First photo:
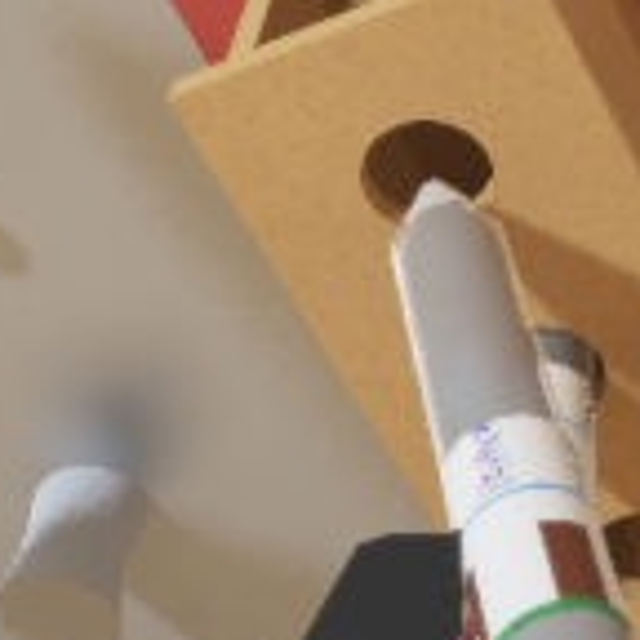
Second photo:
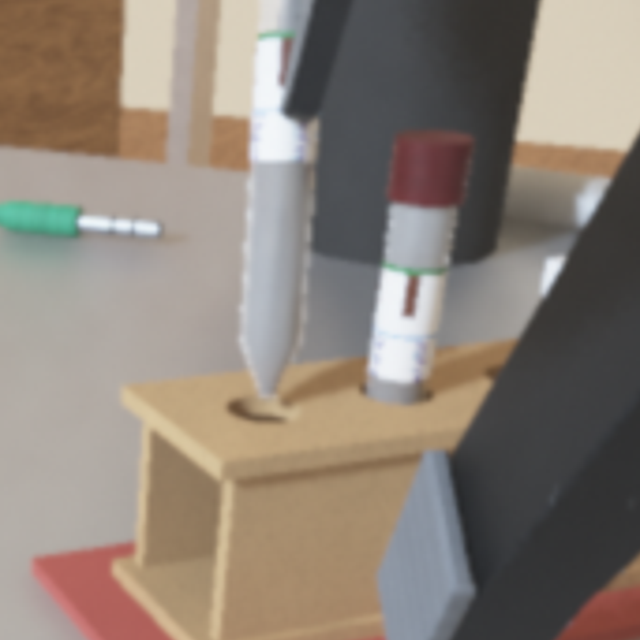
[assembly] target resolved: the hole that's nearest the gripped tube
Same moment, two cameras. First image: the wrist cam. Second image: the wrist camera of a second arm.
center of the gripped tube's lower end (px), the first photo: (433, 192)
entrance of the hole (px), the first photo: (427, 177)
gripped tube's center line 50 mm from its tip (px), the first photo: (544, 597)
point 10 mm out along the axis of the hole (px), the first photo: (418, 241)
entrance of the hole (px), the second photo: (263, 409)
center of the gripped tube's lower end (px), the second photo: (267, 398)
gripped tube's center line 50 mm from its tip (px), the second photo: (288, 77)
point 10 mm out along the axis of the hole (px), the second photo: (269, 351)
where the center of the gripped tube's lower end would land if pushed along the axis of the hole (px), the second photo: (266, 407)
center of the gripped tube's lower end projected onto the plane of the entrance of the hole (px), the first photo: (435, 181)
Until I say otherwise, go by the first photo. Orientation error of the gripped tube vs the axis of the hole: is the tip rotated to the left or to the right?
left
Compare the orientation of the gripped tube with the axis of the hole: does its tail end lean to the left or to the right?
right
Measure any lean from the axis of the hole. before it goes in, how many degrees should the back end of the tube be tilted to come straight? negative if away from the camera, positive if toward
-2°
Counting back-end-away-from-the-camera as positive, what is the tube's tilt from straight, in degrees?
-2 degrees
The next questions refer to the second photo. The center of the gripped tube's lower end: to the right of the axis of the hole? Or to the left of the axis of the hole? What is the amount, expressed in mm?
right, 0.4 mm
